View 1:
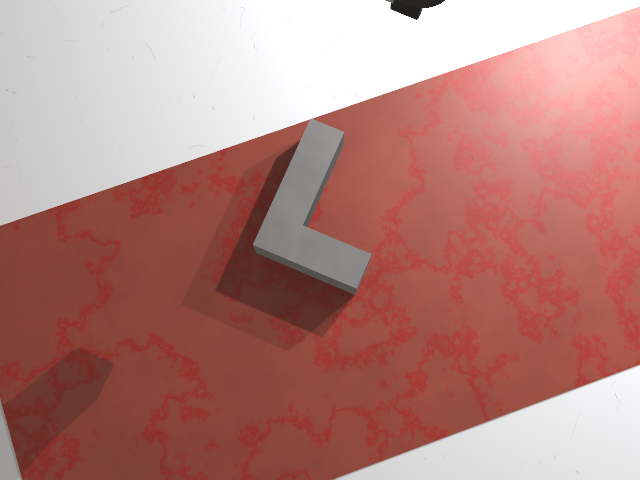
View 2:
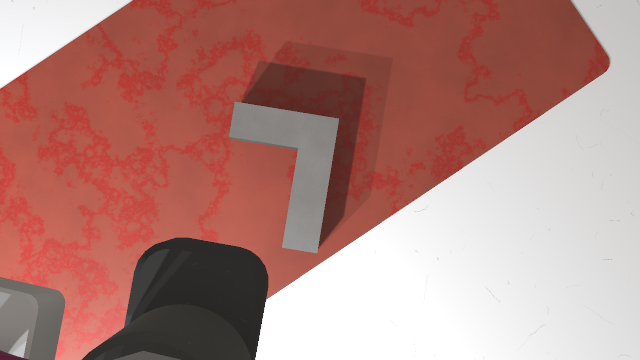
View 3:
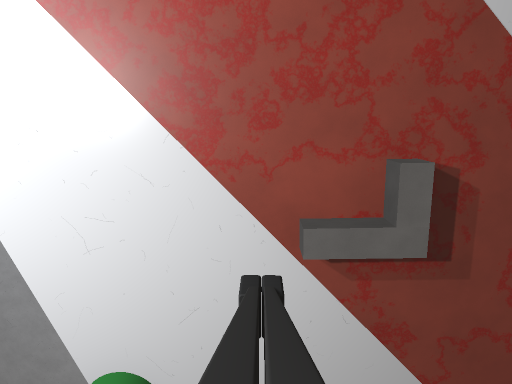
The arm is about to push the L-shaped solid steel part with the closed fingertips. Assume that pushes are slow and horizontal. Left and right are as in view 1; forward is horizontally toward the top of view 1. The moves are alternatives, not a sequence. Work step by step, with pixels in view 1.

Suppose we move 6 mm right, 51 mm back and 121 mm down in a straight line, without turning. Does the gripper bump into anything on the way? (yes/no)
Path of the gripper's tip: [409, 3] to [402, 149]
Height above the table: 189 mm to 68 mm
Nothing is in the way.
Answer: no

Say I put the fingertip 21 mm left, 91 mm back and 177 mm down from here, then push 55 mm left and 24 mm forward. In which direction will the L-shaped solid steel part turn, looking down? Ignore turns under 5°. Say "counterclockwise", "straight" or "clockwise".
Center of mass: [309, 215]
Path: [362, 221] to [292, 191]
Looking along the push, its line passes 14 mm right of the center of mass.
Pushing on the right turns it counterclockwise.
Answer: counterclockwise

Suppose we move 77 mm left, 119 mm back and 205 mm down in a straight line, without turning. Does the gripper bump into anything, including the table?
Path of the gripper's tip: [409, 3] to [292, 261]
Height above the table: 189 mm to -16 mm
After 190 mm, a finger hits the L-shaped solid steel part at [308, 212].
Answer: Yes

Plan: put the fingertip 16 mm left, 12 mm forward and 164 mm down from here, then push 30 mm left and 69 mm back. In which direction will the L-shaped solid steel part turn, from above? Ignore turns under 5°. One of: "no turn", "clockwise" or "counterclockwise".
Center of mass: [309, 215]
Path: [367, 91] to [330, 174]
Looking along the push, its line passes 3 mm left of the center of mass.
That leaves almost no lever to turn it.
Answer: no turn

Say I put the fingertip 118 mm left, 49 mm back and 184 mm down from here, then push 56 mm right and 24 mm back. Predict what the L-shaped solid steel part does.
Center of mass: [309, 215]
Path: [240, 172] to [310, 200]
Looking along the push, its line passes 14 mm left of the center of mass.
Pushing on the left turns it clockwise.
Answer: It slides, and turns clockwise by about 15° (seen from above).

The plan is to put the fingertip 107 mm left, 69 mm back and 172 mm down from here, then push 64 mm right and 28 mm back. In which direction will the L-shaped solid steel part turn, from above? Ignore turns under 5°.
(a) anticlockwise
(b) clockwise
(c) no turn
Center of mass: [309, 215]
Path: [253, 191] to [334, 225]
The line of the push goes through the center of mass.
That leaves almost no lever to turn it.
Answer: c
